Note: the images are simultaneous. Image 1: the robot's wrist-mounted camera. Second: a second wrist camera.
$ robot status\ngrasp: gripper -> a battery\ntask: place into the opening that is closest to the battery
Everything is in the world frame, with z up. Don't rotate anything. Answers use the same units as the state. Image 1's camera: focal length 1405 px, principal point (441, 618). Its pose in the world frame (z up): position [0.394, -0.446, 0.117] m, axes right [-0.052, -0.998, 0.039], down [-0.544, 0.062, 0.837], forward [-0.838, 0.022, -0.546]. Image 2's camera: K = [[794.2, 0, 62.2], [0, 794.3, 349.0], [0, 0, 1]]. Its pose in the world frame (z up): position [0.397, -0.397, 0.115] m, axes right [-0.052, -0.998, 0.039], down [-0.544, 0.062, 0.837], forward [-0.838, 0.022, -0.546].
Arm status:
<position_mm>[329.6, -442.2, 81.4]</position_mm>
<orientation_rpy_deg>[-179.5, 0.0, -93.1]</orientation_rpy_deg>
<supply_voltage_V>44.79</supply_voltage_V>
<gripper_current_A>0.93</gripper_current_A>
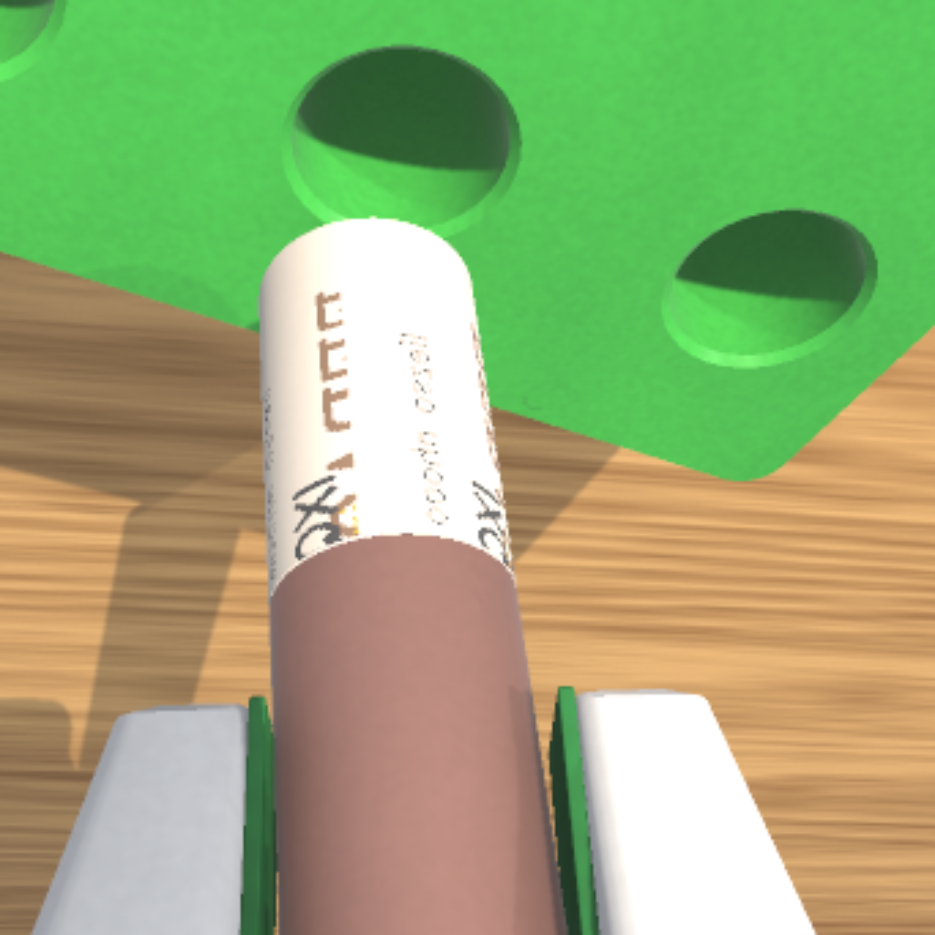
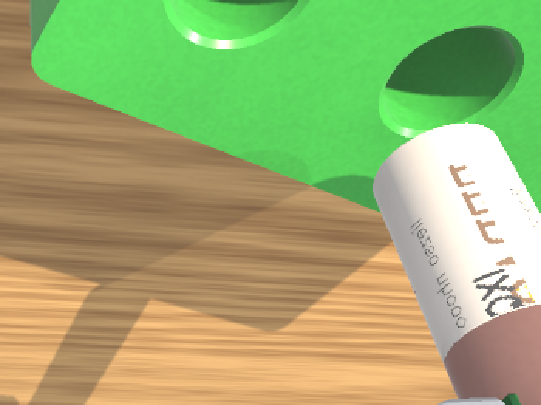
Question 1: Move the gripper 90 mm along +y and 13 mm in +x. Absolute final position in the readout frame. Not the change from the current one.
[342.6, -352.2, 81.4]
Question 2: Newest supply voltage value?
44.79 V
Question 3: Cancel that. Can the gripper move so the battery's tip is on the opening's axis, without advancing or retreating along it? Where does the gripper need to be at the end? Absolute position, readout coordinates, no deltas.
[334.1, -445.2, 81.4]
